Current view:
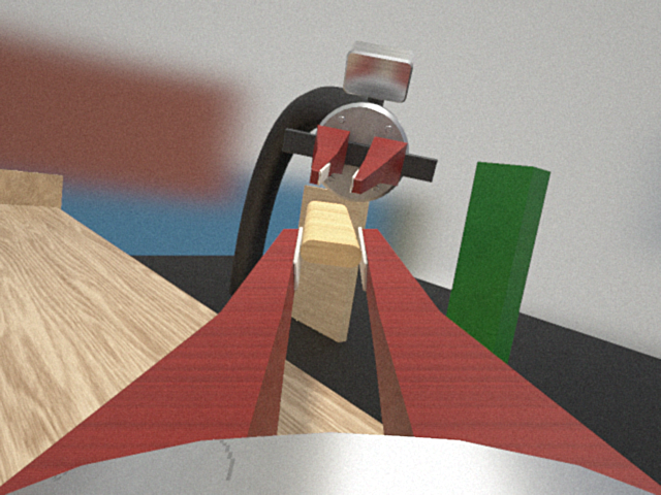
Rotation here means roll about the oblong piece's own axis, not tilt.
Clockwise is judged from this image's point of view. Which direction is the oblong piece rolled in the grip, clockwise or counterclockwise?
Clockwise
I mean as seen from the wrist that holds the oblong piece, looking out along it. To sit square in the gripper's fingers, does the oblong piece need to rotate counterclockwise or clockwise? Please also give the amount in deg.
8° counterclockwise
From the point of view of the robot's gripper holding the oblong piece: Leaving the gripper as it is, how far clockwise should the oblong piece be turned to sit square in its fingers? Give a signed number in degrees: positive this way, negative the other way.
-8
